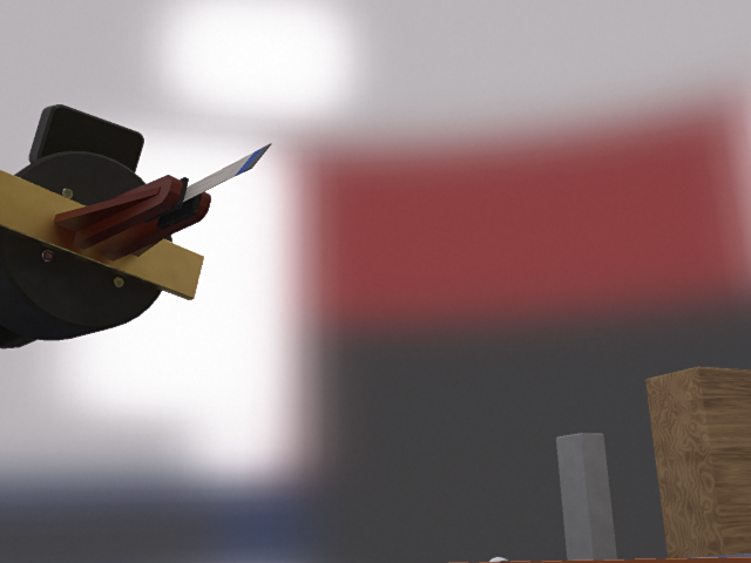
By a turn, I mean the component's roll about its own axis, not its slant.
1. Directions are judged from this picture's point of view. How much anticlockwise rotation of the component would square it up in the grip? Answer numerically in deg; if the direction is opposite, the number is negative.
24
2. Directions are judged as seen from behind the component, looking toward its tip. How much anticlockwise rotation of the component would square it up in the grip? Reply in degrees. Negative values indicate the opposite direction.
-24
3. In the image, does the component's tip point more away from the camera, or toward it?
toward
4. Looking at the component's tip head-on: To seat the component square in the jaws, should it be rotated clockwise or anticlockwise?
anticlockwise
